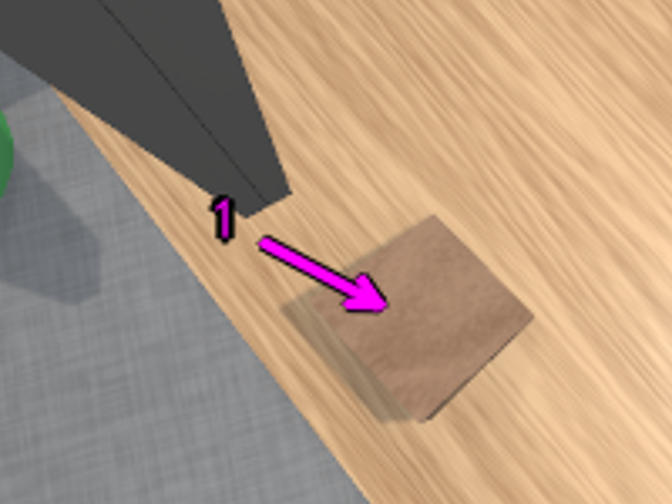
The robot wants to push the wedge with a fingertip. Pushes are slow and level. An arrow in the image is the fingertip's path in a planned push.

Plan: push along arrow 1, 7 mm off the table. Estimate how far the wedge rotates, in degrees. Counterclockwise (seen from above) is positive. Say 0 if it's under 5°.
0
